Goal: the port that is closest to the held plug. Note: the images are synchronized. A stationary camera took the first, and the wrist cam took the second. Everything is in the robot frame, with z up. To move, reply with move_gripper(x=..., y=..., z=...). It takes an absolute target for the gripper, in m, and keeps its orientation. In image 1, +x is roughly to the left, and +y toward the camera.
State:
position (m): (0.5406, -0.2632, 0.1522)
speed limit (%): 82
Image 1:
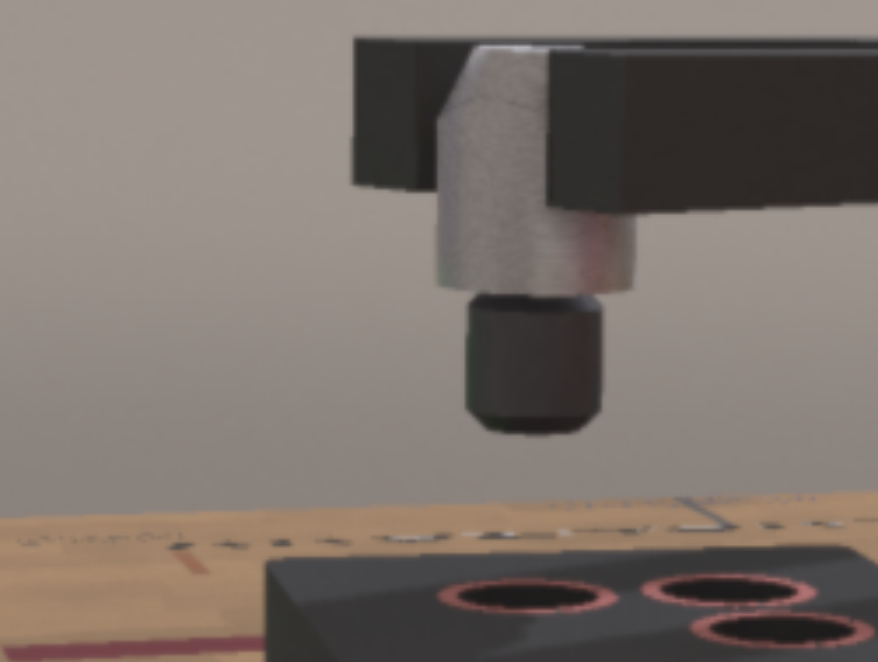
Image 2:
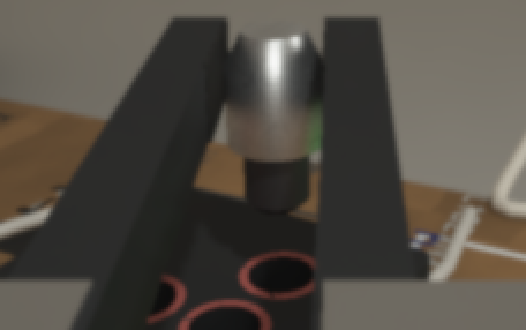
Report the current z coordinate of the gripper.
0.1522

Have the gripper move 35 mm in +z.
move_gripper(x=0.5406, y=-0.2632, z=0.1872)

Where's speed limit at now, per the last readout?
82%
